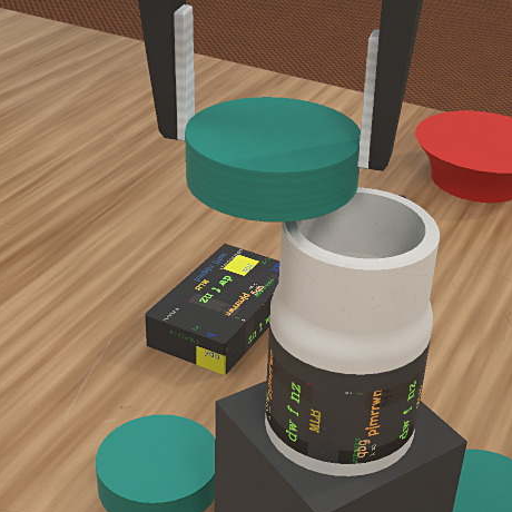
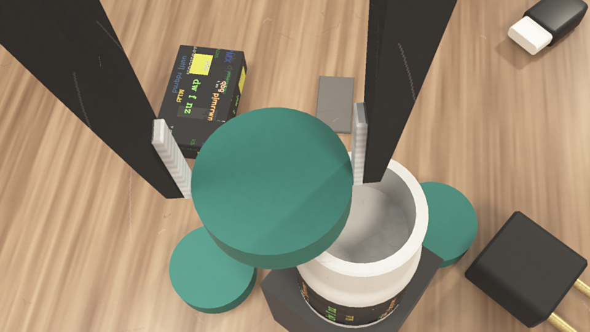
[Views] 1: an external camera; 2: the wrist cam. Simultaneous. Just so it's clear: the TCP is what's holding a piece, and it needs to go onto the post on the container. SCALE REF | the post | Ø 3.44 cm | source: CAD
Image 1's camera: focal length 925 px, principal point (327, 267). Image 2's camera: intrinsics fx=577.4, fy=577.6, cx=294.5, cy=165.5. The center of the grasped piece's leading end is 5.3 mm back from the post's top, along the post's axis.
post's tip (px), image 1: (361, 223)
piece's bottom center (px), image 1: (272, 179)
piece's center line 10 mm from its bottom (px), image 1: (273, 138)
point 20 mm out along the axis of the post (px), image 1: (370, 139)
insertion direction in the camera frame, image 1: [-0.07, 0.83, 0.55]
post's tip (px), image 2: (360, 209)
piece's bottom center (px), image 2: (275, 196)
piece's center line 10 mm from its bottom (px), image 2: (271, 179)
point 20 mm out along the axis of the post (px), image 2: (364, 176)
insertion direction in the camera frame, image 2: [0.05, 0.44, 0.90]
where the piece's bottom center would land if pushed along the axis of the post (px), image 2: (277, 204)
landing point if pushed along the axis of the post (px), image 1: (271, 200)
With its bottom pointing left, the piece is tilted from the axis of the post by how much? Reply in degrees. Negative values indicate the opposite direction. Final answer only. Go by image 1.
-1
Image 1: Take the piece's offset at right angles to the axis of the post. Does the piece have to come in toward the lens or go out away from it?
in
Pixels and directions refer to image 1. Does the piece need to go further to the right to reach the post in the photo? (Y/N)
Y
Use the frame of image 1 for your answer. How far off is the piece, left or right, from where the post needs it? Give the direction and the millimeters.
20.0 mm left
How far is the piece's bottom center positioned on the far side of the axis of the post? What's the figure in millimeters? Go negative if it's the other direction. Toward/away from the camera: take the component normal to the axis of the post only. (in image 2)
+2.4
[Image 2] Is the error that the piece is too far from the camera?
Yes
